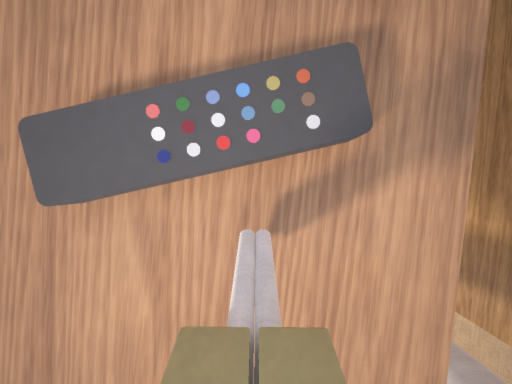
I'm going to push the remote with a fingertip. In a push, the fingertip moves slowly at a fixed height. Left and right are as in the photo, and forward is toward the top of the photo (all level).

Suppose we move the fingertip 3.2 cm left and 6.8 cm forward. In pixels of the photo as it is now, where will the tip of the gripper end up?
[196, 123]

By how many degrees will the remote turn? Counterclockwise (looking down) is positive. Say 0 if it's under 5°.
0
